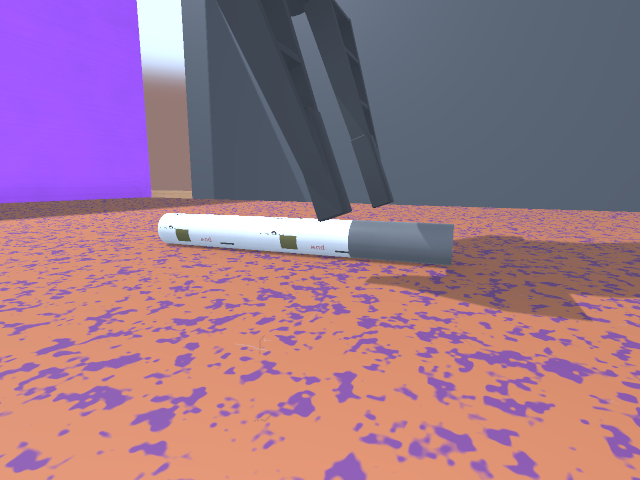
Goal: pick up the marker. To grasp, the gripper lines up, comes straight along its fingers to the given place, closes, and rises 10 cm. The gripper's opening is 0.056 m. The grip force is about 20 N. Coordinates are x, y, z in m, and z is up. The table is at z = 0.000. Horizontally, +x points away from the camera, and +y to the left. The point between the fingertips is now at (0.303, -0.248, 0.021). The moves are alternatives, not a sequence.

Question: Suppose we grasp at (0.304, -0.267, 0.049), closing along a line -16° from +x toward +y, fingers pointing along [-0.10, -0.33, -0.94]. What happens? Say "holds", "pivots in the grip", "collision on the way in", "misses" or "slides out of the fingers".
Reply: misses

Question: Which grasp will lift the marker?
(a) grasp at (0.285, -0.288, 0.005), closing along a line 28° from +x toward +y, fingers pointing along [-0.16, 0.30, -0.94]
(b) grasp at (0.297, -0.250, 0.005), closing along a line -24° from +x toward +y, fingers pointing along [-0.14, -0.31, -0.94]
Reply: (b)

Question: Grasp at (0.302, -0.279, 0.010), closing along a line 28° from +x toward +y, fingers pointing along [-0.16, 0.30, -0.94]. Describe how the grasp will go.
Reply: A finger catches its edge, and pushes it aside.

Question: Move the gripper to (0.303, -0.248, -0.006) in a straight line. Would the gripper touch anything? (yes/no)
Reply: yes

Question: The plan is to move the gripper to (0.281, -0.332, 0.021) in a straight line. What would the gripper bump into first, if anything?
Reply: Nothing

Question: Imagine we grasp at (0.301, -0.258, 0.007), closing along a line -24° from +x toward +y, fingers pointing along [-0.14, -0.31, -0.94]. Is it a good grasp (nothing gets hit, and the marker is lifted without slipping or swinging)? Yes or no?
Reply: Yes

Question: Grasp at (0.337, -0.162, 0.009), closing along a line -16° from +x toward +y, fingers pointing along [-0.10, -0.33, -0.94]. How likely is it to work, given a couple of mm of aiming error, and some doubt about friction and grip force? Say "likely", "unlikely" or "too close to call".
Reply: likely

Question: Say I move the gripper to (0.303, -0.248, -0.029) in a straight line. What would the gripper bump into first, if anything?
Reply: The table

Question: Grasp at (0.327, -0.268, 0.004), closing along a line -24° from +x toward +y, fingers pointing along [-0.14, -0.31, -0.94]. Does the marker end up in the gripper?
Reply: No.

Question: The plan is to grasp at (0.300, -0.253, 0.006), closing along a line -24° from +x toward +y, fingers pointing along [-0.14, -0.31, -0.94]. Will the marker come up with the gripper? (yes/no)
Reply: yes
